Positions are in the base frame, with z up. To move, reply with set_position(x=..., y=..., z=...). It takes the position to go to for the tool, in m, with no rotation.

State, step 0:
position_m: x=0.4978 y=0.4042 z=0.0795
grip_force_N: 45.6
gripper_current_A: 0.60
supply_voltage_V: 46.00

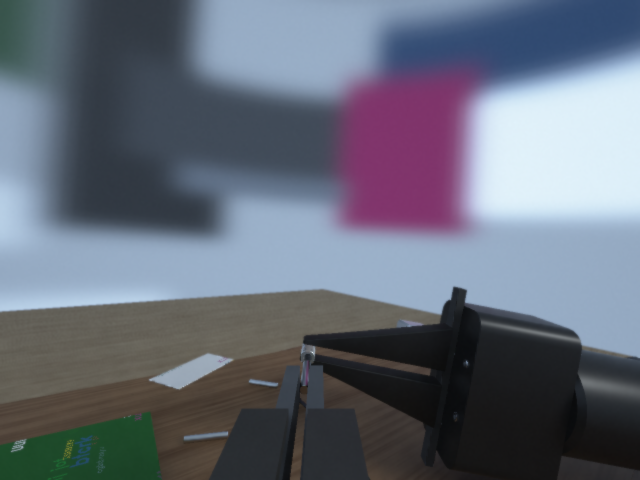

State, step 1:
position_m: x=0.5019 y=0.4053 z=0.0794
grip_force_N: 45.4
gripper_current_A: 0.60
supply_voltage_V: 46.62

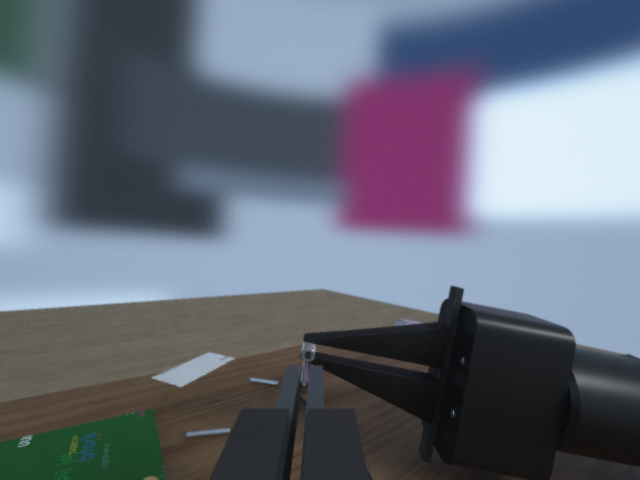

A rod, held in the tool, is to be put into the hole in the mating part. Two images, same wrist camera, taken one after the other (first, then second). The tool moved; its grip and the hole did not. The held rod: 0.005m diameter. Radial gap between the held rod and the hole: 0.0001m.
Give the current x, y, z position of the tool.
x=0.5019 y=0.4053 z=0.0794
